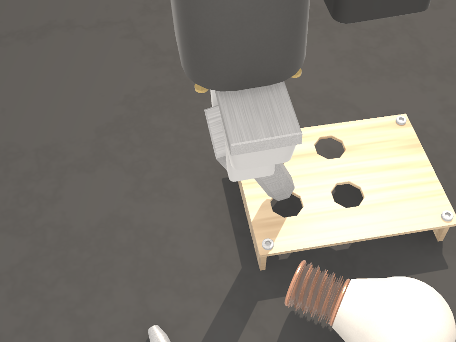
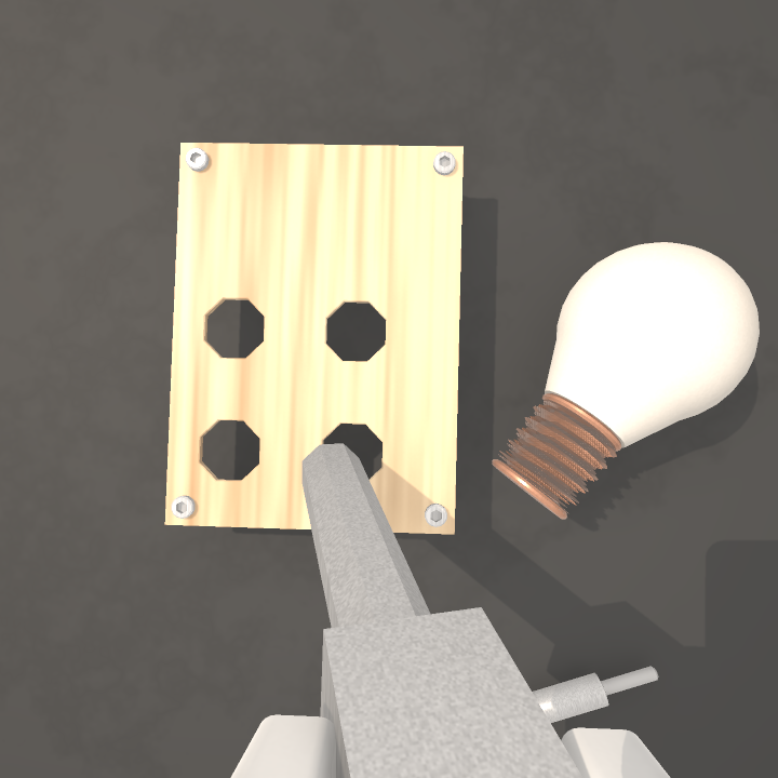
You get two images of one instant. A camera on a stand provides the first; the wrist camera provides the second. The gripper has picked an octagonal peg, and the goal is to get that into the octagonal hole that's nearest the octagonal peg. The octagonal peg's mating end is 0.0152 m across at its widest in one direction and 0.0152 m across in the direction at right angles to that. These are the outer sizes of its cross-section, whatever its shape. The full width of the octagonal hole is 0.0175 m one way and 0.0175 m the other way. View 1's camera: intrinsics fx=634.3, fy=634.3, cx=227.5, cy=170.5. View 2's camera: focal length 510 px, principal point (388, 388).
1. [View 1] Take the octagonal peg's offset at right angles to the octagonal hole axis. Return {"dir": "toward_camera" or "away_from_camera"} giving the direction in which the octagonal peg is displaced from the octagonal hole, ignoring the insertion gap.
{"dir": "away_from_camera"}
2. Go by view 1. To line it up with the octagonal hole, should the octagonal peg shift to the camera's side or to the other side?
the camera's side
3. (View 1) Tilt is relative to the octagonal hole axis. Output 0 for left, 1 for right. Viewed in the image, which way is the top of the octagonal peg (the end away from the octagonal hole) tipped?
0
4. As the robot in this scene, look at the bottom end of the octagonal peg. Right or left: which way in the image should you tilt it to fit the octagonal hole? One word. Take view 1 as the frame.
left
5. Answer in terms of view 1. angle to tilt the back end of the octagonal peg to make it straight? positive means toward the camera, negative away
-23.0°
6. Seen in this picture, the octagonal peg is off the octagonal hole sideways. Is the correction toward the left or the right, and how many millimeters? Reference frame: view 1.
Toward the right, 4.6 mm
